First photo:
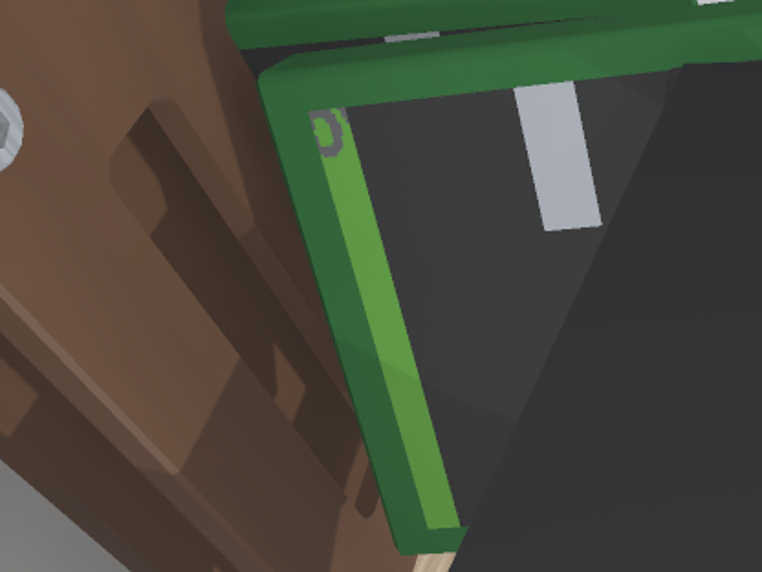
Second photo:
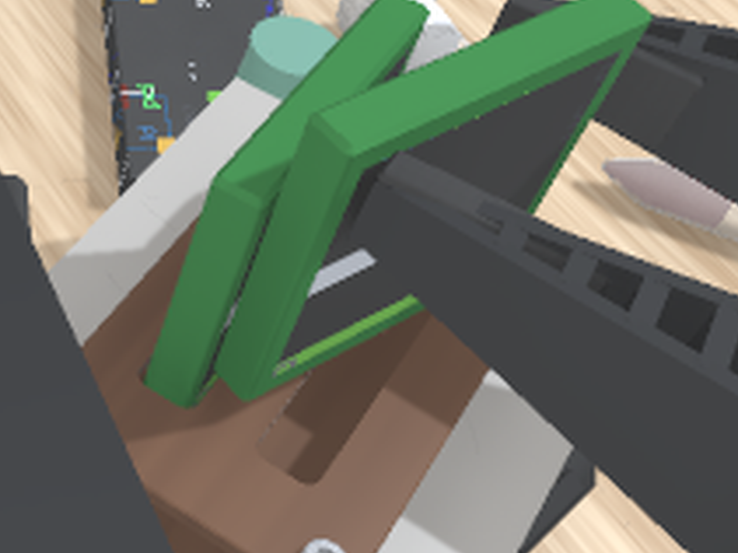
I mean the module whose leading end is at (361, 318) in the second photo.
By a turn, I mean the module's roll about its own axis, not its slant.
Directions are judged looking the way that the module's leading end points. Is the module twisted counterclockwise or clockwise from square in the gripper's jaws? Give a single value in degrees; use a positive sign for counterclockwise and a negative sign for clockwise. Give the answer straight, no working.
-24

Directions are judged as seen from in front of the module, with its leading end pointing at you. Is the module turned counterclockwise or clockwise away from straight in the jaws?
Counterclockwise

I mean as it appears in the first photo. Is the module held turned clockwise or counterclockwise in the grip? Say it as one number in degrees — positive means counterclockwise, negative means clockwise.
-24

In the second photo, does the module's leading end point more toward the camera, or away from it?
Away

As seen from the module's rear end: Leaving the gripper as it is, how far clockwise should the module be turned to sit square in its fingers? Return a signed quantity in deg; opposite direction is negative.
-24
